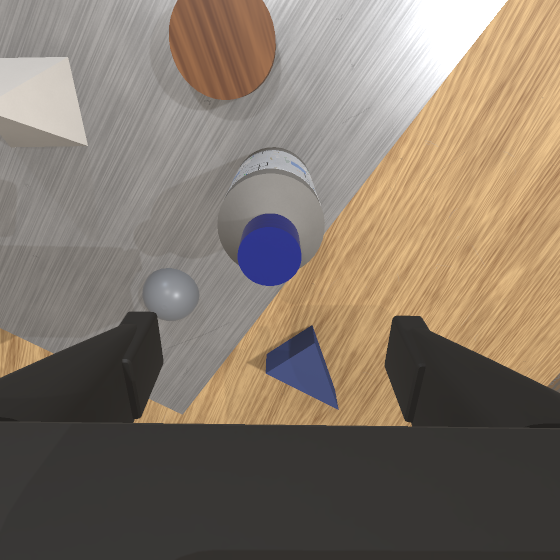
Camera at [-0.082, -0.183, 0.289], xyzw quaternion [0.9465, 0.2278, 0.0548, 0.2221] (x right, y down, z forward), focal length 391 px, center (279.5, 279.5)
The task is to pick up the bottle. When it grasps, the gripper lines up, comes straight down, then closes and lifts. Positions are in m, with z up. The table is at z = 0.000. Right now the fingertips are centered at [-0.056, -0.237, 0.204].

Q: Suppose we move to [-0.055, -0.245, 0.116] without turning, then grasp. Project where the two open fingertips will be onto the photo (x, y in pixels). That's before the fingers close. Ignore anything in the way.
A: [207, 244] and [333, 246]

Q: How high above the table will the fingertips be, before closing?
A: 0.116 m

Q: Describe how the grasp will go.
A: It's held firmly, and lifts cleanly.
